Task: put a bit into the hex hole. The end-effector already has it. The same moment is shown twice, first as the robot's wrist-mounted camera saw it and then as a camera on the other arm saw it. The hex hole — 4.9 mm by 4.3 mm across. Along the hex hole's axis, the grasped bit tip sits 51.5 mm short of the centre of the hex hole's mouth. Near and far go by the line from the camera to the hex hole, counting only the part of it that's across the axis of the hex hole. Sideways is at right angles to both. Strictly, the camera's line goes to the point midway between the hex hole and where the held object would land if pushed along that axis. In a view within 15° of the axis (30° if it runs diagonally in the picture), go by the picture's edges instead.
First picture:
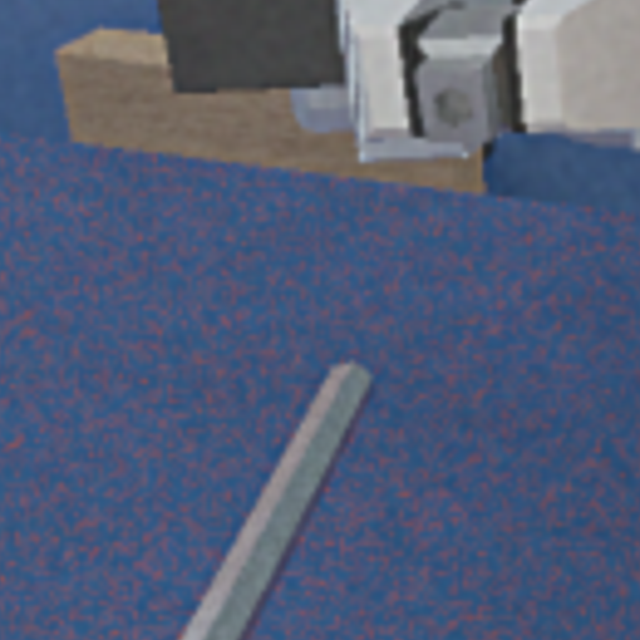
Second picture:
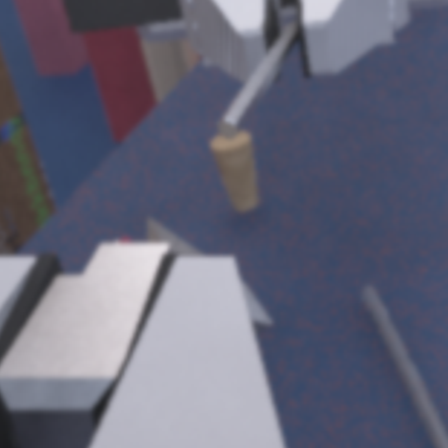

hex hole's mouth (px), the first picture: (453, 107)
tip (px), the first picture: (353, 380)
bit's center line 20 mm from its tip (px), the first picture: (277, 524)
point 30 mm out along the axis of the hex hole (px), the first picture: (385, 207)
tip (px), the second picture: (228, 129)
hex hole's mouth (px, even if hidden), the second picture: (140, 275)
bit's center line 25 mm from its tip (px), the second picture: (259, 82)
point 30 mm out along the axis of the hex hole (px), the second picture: (202, 150)
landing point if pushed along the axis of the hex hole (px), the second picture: (137, 327)
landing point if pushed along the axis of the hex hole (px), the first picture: (475, 168)
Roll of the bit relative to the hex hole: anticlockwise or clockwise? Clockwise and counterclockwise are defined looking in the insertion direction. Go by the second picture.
clockwise
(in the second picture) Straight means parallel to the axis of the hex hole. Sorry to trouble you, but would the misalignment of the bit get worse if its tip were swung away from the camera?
No
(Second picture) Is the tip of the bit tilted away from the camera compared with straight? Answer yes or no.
no
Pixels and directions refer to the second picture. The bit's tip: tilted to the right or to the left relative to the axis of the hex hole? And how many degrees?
4° left
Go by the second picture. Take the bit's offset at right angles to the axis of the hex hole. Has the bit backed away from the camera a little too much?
Yes
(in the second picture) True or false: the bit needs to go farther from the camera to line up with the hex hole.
False
